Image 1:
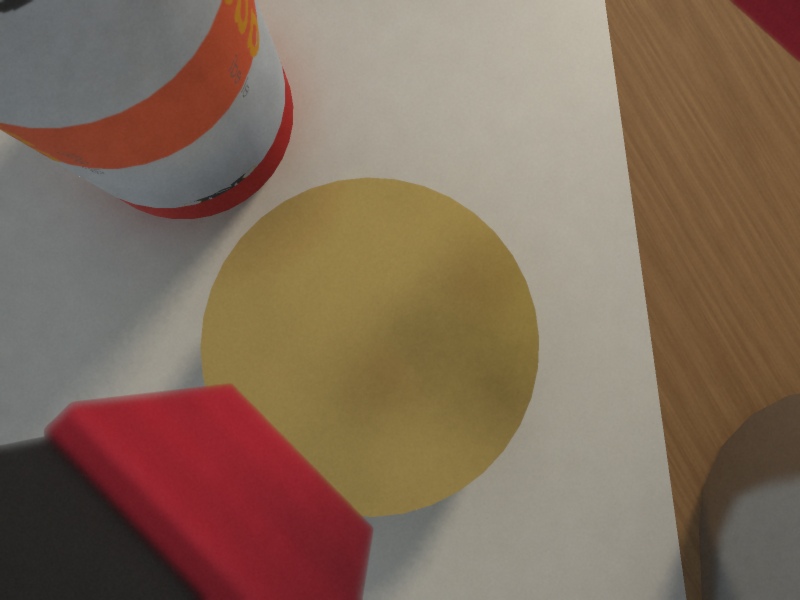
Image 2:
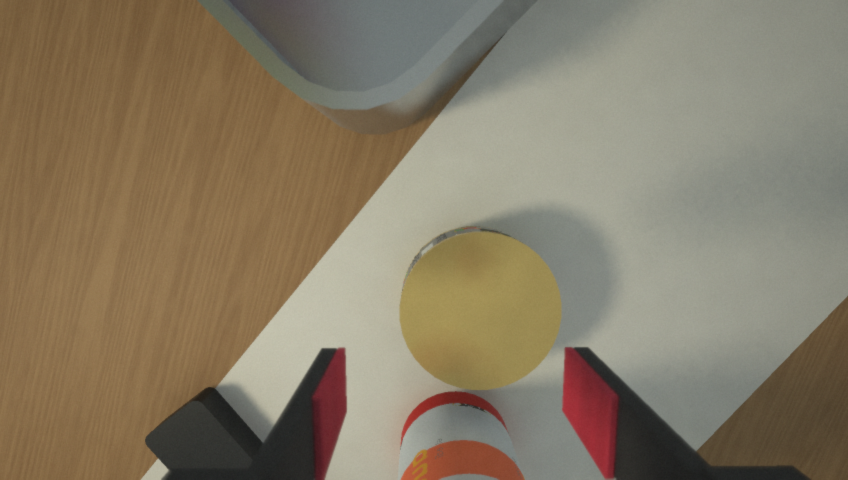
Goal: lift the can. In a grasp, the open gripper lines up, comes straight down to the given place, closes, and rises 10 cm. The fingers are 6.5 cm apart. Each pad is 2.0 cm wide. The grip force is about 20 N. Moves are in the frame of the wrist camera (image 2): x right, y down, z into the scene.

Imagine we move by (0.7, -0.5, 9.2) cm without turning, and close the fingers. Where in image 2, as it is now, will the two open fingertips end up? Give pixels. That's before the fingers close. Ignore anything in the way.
(391, 312) and (518, 312)

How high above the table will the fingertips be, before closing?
3.9 cm

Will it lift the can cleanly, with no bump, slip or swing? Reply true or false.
false

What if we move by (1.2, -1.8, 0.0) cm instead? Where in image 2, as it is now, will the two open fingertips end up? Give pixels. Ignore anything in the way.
(386, 319) and (602, 319)

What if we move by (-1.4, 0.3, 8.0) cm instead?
(346, 331) and (481, 331)
